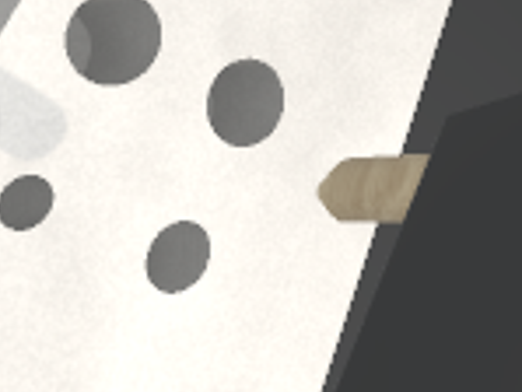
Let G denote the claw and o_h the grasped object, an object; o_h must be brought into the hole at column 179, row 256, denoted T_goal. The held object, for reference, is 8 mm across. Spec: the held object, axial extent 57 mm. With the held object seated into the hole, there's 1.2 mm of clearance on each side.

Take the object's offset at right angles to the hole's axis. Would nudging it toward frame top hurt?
Yes
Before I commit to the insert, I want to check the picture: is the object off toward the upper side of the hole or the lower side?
It's off toward the upper side in the picture.
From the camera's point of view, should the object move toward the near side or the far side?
Toward the far side.
